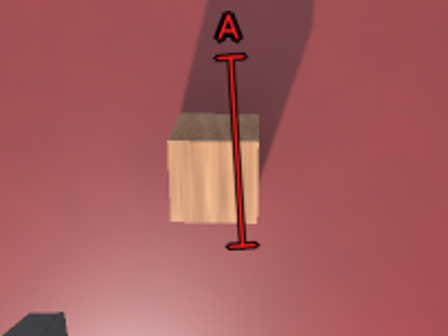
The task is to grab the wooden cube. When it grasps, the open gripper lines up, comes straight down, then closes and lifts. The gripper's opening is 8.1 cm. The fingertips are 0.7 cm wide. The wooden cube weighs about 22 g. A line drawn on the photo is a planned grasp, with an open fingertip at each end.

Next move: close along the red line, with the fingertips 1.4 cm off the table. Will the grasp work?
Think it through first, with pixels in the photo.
Open fingertips: (230, 57) and (242, 245)
Way in: clear.
The fingers overlap it by 1.9 cm from their tips.
Width at the pads: 3.2 cm
Once gripped, the pads press on it head-on.
Weight: about 22 g
Center of mass: (216, 165), 0.8 cm horizontally from the middle of where it's gripped
The pads can hold that.
Answer: Yes
